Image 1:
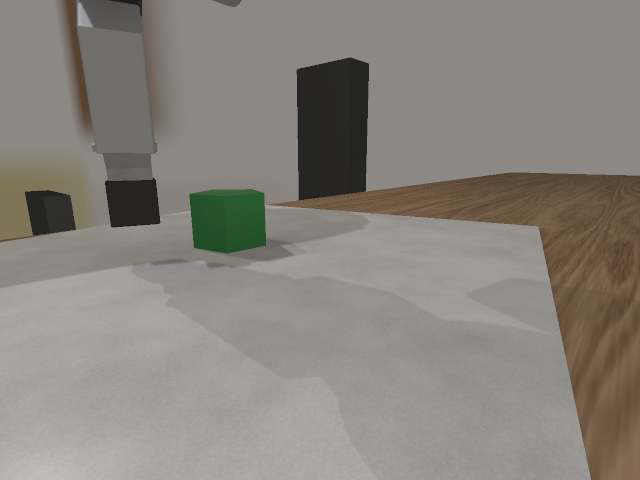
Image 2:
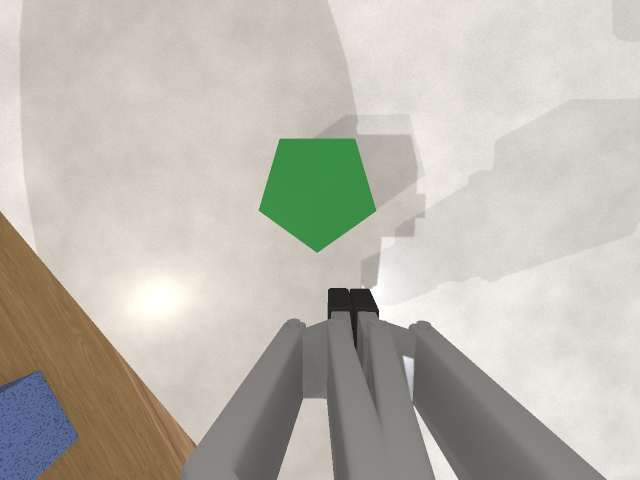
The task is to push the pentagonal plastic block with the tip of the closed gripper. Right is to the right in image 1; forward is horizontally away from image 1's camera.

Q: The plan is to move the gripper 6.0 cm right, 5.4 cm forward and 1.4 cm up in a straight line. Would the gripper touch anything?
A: Yes
